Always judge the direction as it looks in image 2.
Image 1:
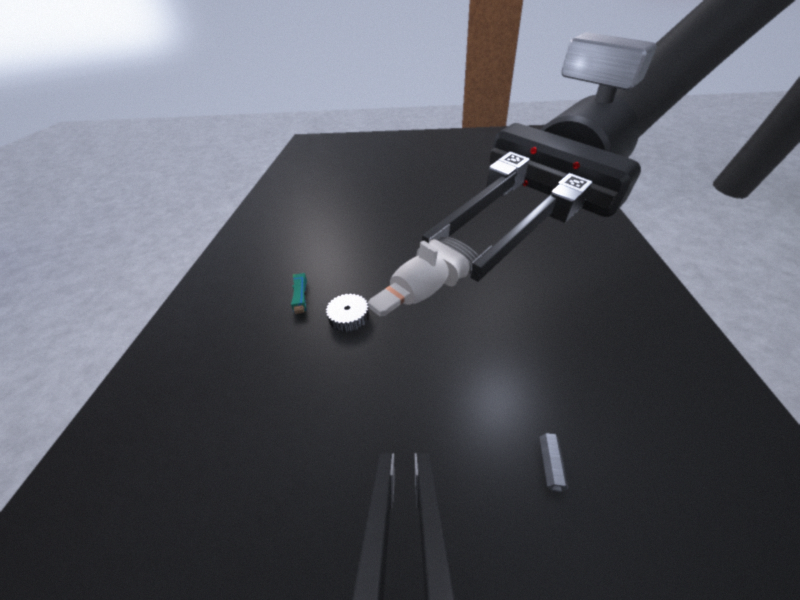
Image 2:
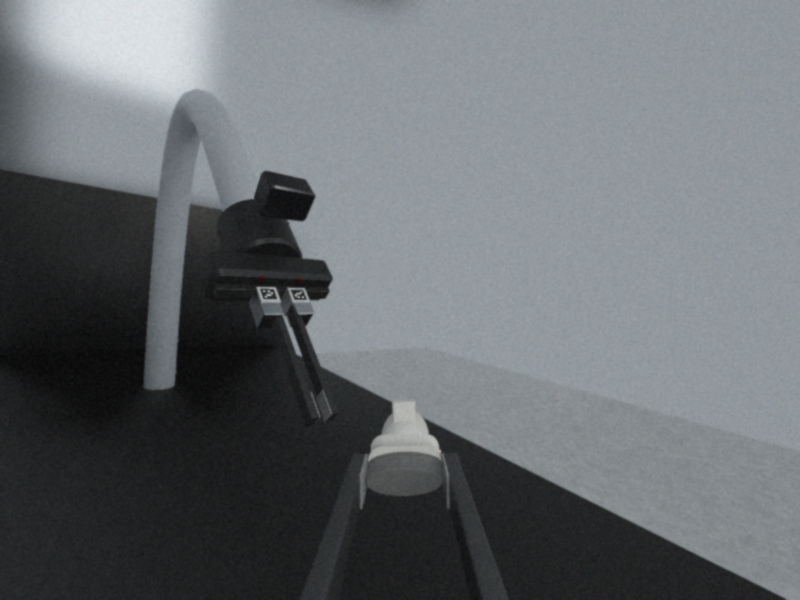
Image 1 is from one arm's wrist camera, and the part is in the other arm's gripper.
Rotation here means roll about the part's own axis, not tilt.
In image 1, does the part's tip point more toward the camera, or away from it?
Toward
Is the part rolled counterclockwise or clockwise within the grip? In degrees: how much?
Counterclockwise, 1 degree
